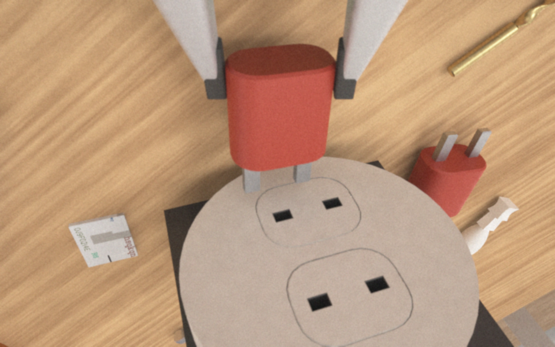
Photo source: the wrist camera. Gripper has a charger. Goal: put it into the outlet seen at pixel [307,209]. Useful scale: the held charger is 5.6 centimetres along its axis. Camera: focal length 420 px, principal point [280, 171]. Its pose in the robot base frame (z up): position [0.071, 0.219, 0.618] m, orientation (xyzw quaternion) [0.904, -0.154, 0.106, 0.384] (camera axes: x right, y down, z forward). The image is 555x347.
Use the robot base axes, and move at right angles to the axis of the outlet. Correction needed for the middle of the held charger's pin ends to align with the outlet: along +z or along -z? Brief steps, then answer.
Move right ≈ 13.2 mm, along [0.92, -0.19, 0.35]
Move farther from the camera ≈ -7.3 mm, along [0.34, -0.07, -0.94]
z: 13.2 × 0.35 + -7.3 × -0.94 = 11.5 mm
Final answer: +z
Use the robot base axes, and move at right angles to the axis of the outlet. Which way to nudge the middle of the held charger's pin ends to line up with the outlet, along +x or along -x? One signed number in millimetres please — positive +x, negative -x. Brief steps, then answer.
Move right ≈ 13.2 mm, along [0.92, -0.19, 0.35]
Move farther from the camera ≈ -7.3 mm, along [0.34, -0.07, -0.94]
x: 13.2 × 0.92 + -7.3 × 0.34 = 9.7 mm
Final answer: 9.7
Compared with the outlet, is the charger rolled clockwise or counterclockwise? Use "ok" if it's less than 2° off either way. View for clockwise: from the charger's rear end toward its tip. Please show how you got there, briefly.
Across its tip, its midline runs from [244, 191] to [308, 178]
Matched to the outlet, that would run from [243, 191] to [308, 179]
So it's rolled about 0°
Final answer: ok
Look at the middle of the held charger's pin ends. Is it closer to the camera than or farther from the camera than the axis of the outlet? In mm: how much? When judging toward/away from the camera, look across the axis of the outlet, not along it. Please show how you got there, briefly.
Tip at [276, 184], outlet at [307, 209]
Gap along the axis ≈ 6.5 mm
Pushed straight in, it lands at [276, 195]
Its miss has a component of 13.0 px farther from the camera
Scale that way ≈ 1.77 px/mm
Offset = 13.0 / 1.77 = 7.3 mm
Final answer: 7.3 mm farther
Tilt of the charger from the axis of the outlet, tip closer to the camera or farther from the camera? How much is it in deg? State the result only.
5° closer
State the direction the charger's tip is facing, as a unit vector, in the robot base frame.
[-0.26, -0.96, 0.08]
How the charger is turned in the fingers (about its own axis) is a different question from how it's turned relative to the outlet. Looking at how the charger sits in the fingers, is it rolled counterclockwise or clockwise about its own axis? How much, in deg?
18° counterclockwise
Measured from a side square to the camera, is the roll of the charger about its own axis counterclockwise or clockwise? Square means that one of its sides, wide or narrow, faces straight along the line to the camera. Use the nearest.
Counterclockwise
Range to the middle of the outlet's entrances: 17.6 cm
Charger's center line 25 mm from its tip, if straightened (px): [276, 138]
